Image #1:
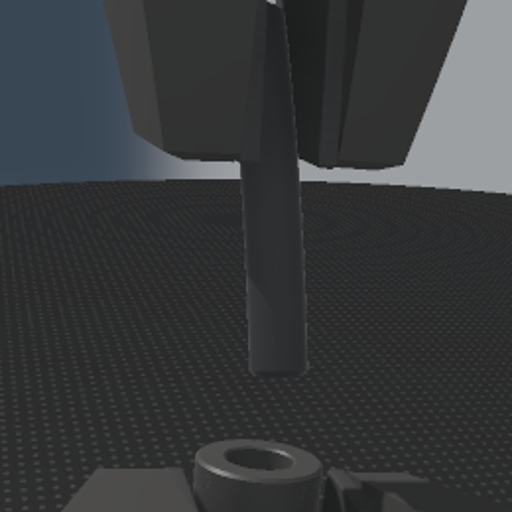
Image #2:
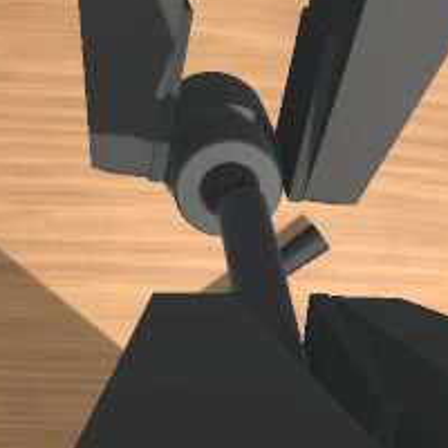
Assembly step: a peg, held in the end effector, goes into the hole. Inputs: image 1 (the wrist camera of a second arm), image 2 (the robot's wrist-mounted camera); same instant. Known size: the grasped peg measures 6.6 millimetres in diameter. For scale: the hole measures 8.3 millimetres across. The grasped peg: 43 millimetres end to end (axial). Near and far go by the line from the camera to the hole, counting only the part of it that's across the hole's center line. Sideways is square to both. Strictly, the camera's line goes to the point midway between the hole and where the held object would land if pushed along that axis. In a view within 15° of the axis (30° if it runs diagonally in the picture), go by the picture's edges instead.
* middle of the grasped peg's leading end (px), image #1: (278, 375)
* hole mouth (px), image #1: (259, 457)
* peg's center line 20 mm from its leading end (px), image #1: (271, 197)
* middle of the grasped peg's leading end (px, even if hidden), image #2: (241, 203)
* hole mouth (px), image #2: (229, 190)
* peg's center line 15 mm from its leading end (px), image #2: (259, 284)
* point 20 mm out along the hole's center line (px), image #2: (249, 263)
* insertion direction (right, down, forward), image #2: [0.03, -0.58, 0.81]
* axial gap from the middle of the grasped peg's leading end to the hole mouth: 10.8 mm
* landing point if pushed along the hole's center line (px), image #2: (230, 168)
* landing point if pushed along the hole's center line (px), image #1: (270, 467)
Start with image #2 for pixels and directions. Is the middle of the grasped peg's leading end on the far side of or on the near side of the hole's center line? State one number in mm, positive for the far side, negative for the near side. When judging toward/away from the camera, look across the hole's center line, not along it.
-3.2
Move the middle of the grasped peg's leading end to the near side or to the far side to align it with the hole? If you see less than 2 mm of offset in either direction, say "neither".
far side
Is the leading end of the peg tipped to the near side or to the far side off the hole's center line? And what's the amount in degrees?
11° to the near side
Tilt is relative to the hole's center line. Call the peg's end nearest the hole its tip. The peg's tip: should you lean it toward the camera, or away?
away
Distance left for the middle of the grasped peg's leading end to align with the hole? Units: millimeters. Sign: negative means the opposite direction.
1.1
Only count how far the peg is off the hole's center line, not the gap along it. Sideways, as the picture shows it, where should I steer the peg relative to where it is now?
Further left
